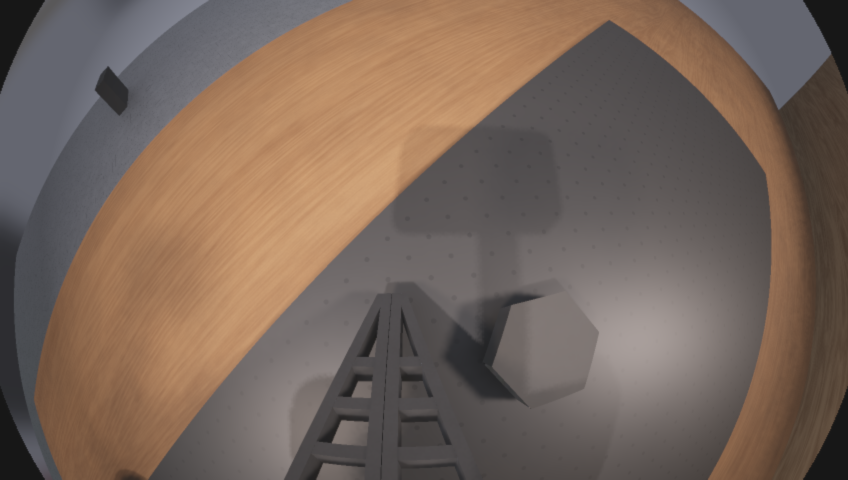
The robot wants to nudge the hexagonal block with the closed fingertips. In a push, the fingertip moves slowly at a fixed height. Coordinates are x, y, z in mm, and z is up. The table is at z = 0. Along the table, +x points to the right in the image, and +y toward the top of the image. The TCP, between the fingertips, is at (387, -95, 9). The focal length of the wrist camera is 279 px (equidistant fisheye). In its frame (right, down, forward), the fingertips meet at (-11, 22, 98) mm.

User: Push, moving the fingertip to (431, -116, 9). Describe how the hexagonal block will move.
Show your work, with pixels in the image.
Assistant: The push goes from (392, 301) to (516, 356).
In the image, it goes mostly right.
The center of mass is at (542, 348).
The push's line passes below the center of mass.
Pushing right, below the center of mass, turns it counterclockwise.
Answer: It slides, and turns counterclockwise by about 35° (seen from above).

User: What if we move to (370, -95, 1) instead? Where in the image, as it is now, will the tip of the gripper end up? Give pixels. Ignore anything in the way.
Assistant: (352, 302)
